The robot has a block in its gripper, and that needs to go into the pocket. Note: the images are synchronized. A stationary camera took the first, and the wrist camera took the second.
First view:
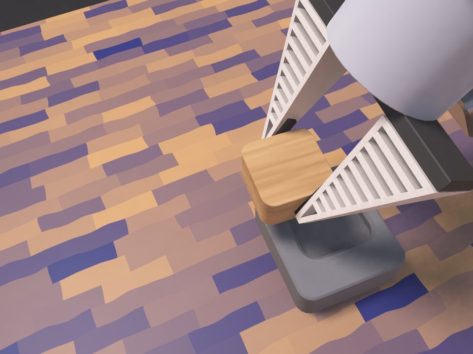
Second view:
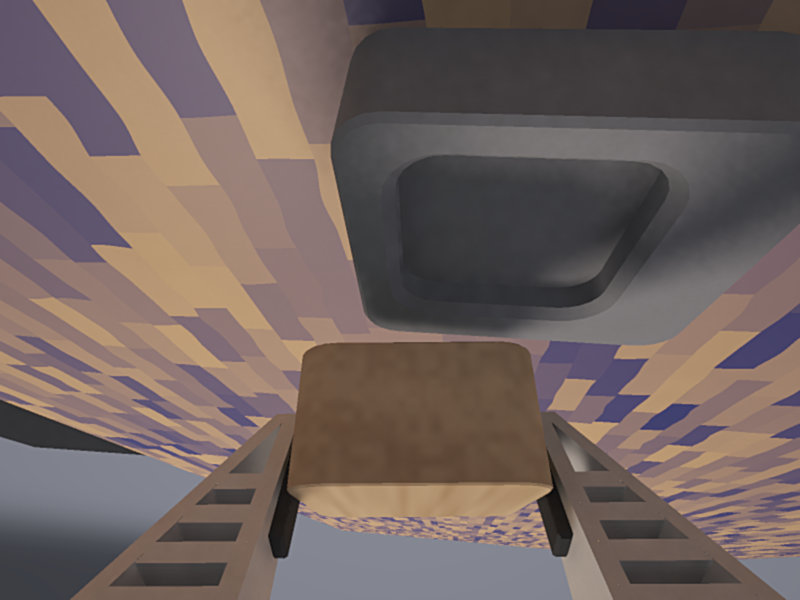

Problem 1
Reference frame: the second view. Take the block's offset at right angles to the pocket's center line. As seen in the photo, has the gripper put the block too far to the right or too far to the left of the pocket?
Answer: It has put it too far to the left.
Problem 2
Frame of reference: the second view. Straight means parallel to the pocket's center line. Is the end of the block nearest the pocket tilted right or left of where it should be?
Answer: left
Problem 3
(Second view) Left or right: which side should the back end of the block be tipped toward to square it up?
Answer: Left
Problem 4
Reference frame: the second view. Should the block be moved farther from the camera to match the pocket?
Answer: No
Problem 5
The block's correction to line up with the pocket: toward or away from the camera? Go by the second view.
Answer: Toward
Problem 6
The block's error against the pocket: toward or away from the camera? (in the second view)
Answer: Away
